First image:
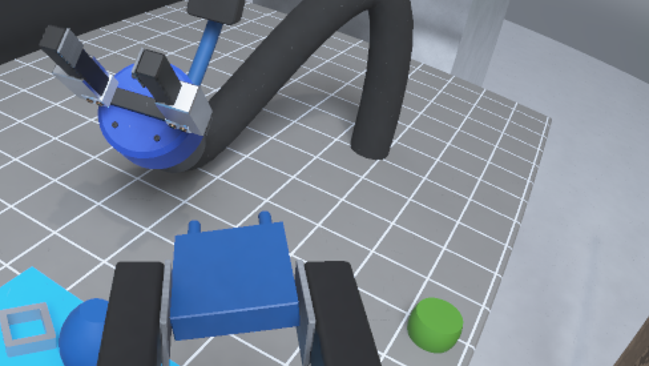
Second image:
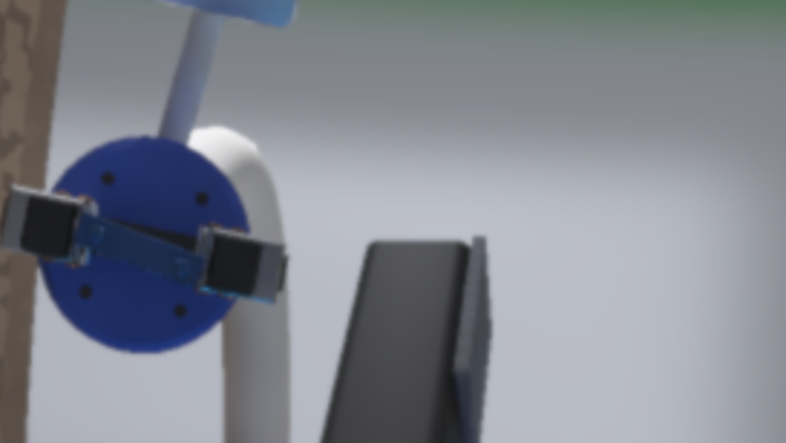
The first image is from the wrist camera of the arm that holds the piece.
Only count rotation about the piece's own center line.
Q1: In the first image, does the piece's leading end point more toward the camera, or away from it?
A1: away

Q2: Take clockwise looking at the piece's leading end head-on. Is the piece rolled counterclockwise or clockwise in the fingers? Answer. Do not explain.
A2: clockwise

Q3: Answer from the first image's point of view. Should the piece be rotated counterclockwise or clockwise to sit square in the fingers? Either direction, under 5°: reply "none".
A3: clockwise

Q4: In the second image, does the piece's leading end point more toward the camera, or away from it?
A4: toward
